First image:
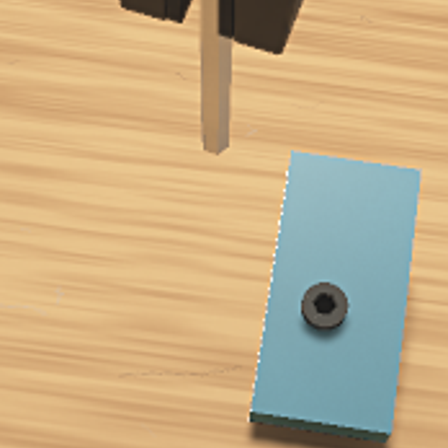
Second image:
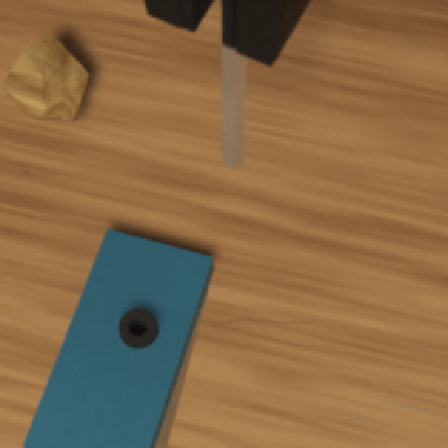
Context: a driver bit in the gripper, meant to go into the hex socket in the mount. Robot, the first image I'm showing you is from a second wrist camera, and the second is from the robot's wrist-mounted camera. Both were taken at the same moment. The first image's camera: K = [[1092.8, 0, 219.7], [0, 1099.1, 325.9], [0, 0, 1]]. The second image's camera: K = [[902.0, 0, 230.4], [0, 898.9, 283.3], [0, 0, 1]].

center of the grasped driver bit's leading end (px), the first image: [215, 142]
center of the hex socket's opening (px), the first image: [325, 304]
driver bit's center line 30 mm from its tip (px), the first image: [216, 40]
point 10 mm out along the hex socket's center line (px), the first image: [329, 288]
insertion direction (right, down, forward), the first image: [0.00, 0.32, 0.95]
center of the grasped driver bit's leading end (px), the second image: [233, 159]
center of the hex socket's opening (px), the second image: [137, 326]
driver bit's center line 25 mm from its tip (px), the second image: [233, 73]
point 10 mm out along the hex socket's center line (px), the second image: [134, 313]
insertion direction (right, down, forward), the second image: [0.00, 0.39, 0.92]
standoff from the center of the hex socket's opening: 86.1 mm
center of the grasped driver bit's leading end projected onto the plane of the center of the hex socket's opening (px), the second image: [232, 321]
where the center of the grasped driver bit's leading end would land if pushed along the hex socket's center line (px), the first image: [215, 323]

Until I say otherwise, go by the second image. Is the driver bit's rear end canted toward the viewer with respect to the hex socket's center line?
no

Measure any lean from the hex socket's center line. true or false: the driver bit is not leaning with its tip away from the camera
true

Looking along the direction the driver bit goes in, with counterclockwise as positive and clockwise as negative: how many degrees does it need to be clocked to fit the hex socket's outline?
10°

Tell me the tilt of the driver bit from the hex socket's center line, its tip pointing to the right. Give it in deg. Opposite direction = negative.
0

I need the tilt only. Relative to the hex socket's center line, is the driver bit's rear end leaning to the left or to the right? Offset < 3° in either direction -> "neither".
neither

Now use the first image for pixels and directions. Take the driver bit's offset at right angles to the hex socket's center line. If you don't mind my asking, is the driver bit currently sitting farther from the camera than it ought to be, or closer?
closer

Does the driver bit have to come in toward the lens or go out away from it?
out
